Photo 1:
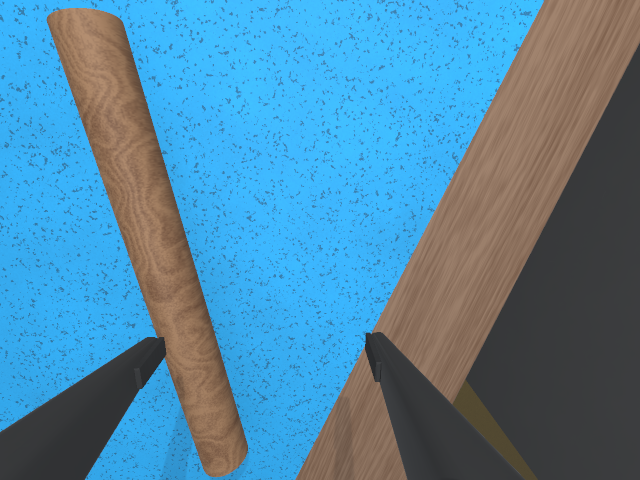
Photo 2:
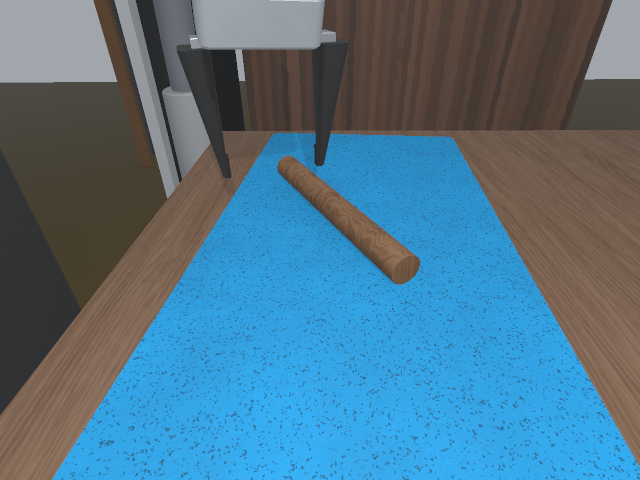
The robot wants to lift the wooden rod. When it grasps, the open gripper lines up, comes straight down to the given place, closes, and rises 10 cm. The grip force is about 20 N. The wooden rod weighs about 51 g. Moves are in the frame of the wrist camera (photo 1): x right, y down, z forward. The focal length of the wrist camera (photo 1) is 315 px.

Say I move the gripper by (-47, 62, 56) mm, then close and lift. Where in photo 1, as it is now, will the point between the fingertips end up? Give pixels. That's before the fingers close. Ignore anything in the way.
(195, 426)

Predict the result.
It's held firmly, and lifts cleanly.
